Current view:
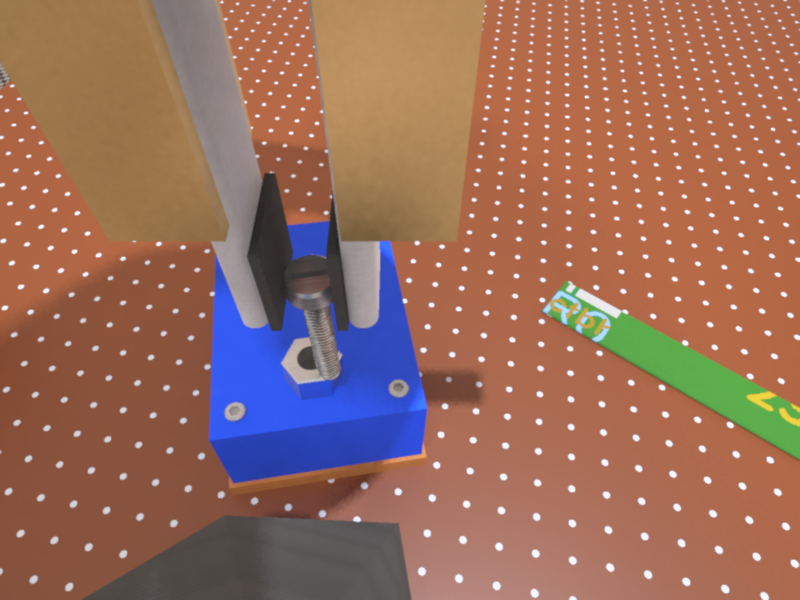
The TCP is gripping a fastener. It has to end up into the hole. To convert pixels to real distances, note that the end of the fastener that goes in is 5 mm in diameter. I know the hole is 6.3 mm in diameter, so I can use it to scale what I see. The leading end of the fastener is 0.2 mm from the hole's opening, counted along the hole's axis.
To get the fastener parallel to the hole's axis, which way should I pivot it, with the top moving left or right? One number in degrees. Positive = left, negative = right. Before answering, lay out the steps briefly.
Tip at x=329, y=370
30 mm back along its center line: x=311, y=285
If it were straight, that would be at x=315, y=280
The difference has a component of 4.9 px left
At about 5.85 px/mm, that's 4.9 / 5.85 = 0.8 mm
Its top leans asin(0.8 / 30) = 2° that way, so its tip points right
Final answer: -2
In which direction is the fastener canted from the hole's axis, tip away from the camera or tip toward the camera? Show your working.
If it were straight, the fastener would be seen about 32° from end-on
It's seen about 30° from end-on
Its top leans 32 - 30 = 2° toward the camera, so its tip points away from the camera
Final answer: Away
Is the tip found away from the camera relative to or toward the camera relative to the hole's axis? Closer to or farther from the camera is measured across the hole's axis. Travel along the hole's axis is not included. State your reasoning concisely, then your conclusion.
Tip at x=329, y=370, hole at x=311, y=357
Gap along the axis ≈ 0.2 mm
Pushed straight in, it lands at x=329, y=371
Its miss has a component of 16.5 px toward the camera
Scale that way ≈ 3.91 px/mm
Offset = 16.5 / 3.91 = 4.2 mm
Final answer: Toward
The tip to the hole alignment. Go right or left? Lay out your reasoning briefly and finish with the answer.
Tip at x=329, y=370, hole at x=311, y=357
Gap along the axis ≈ 0.2 mm
Pushed straight in, it lands at x=329, y=371
Its miss has a component of 15.3 px right
Scale that way ≈ 4.67 px/mm
Offset = 15.3 / 4.67 = 3.3 mm
Final answer: Left
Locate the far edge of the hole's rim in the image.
x=309, y=345
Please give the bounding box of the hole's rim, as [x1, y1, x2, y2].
[297, 345, 326, 370]
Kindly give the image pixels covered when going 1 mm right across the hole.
4.6
